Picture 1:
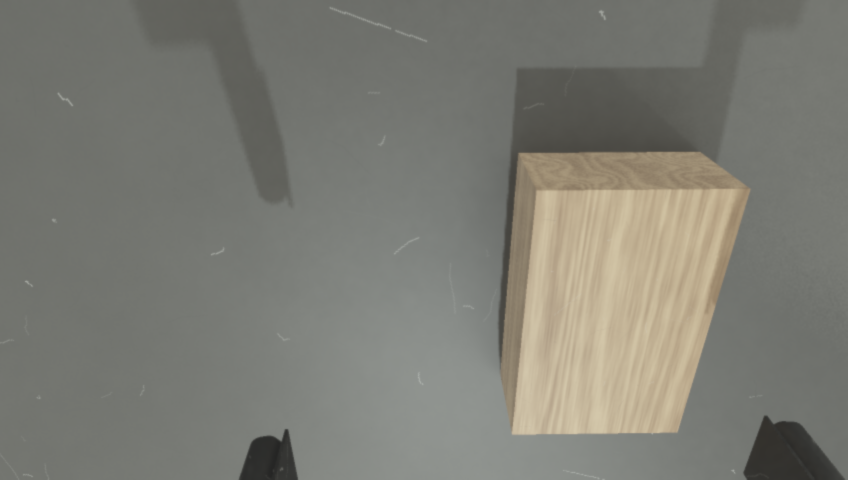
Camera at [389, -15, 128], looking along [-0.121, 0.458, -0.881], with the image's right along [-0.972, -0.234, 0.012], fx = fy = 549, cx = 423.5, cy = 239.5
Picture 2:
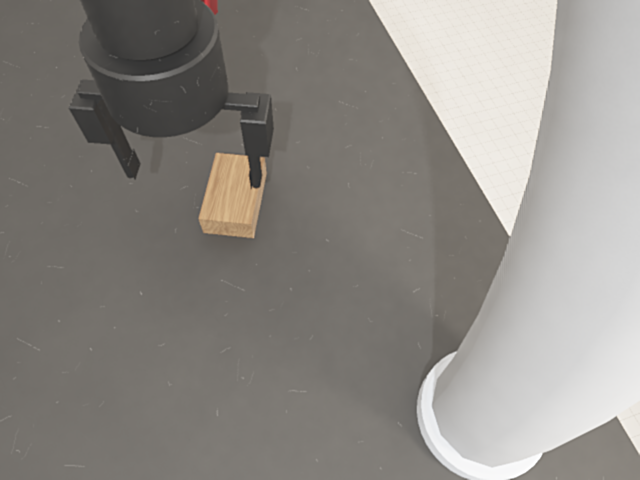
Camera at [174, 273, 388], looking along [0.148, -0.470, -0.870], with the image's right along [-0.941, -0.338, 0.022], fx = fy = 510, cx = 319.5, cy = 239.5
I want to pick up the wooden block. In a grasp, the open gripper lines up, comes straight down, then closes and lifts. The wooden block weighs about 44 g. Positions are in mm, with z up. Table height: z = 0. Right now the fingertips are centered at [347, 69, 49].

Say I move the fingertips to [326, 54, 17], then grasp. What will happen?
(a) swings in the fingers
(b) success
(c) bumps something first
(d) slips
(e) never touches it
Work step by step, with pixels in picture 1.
Open fingertips: [412, 320] and [789, 310]
Their height above the table: 17 mm
Way in: clear.
The fingers overlap it by 6 mm from their tips.
Width at the pads: 44 mm
Once gripped, the pads press on it head-on.
Weight: about 44 g
Center of mass: [601, 299], 1 mm horizontally from the middle of where it's gripped
The pads can hold that.
Answer: b

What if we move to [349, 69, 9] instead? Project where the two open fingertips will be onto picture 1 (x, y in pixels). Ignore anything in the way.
[317, 333] and [665, 323]
